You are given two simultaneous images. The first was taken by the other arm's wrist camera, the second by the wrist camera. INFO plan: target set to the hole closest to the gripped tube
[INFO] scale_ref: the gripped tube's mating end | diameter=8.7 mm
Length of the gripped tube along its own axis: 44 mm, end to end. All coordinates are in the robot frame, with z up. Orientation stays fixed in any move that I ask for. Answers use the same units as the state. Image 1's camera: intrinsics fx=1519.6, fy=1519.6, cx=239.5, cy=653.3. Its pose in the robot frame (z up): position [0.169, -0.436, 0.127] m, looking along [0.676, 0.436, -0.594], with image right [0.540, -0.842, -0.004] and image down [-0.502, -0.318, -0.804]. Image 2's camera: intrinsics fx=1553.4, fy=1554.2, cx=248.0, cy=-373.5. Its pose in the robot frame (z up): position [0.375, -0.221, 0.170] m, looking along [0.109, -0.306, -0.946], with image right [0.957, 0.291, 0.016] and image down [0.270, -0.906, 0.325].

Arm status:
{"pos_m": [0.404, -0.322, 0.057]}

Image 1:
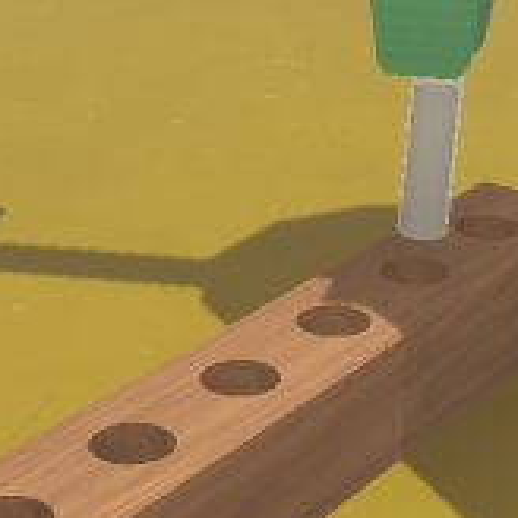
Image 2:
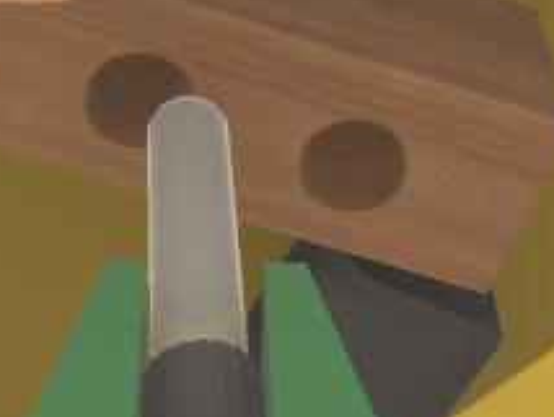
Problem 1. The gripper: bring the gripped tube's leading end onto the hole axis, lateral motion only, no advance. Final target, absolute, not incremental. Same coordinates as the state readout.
[0.399, -0.324, 0.057]

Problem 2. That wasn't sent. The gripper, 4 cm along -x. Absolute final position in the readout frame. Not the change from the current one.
[0.364, -0.322, 0.057]
